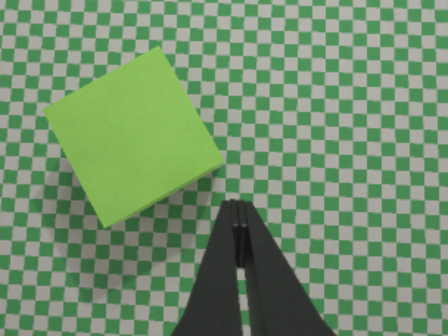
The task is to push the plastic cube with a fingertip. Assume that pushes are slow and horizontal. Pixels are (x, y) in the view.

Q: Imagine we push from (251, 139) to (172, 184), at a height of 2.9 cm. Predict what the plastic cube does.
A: It slides, and turns clockwise by about 40° (seen from above).
